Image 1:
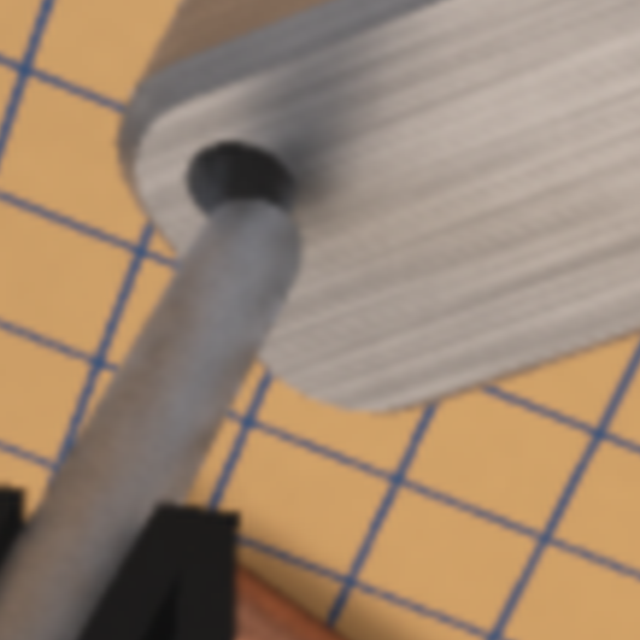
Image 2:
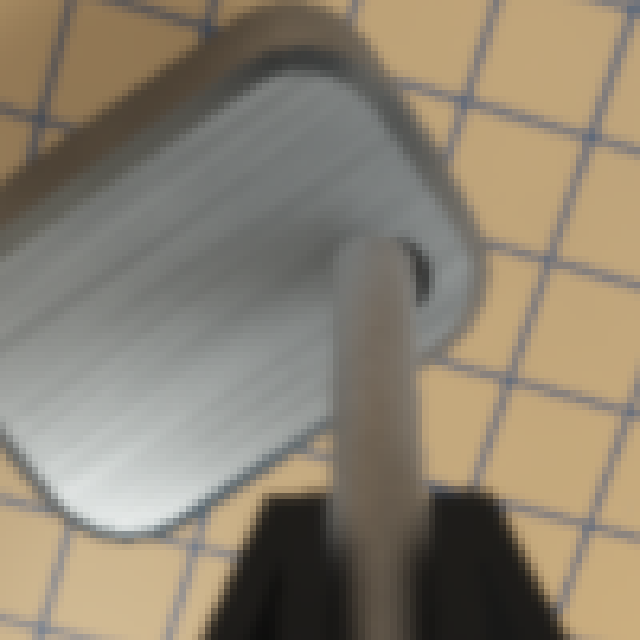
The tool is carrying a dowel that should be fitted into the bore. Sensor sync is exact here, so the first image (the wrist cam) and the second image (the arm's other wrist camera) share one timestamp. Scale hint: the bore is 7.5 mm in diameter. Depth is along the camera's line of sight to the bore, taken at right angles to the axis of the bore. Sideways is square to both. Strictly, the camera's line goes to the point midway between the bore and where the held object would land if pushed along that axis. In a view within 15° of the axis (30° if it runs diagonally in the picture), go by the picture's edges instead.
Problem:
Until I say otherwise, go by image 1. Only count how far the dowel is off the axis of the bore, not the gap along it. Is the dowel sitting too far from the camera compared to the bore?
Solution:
Yes
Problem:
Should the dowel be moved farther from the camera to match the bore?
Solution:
No
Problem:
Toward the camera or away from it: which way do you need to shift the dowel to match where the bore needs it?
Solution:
Toward
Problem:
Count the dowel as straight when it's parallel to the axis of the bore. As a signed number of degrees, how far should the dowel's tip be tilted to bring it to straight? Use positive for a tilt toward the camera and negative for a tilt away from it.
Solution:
+16°
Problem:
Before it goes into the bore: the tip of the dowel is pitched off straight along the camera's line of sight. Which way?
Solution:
Away from the lens
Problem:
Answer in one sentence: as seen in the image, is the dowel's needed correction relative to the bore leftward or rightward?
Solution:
Its needed correction is leftward.
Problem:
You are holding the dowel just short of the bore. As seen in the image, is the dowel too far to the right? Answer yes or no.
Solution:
Yes
